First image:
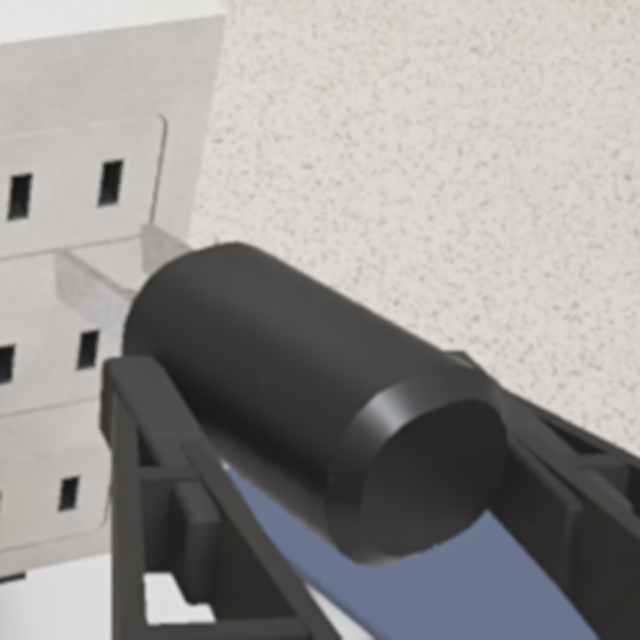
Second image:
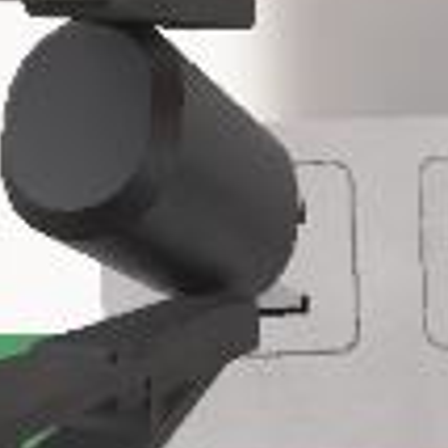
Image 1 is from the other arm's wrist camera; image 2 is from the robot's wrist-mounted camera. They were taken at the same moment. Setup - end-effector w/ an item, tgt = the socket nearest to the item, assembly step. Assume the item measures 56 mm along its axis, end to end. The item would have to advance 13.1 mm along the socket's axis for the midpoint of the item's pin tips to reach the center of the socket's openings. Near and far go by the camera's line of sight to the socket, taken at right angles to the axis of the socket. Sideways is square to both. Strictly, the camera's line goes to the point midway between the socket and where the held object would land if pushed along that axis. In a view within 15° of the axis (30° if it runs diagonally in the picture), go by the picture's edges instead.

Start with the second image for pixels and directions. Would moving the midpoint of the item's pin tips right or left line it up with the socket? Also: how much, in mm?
left, 0.3 mm
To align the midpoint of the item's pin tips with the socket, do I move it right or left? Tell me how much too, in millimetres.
left, 0.3 mm
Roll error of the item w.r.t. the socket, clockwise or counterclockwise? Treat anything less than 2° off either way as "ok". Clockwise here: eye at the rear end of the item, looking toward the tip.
ok
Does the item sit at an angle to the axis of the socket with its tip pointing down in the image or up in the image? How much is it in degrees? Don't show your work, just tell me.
down, 10°
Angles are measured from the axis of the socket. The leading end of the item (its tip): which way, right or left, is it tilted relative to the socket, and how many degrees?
Right, 18°
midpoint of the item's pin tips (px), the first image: [101, 258]
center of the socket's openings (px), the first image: [65, 190]
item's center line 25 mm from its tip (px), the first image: [226, 340]
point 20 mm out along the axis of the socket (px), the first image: [123, 294]
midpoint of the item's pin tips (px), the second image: [279, 254]
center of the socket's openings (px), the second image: [279, 259]
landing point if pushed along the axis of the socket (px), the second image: [280, 259]
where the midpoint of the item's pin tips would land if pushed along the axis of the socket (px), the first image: [65, 191]
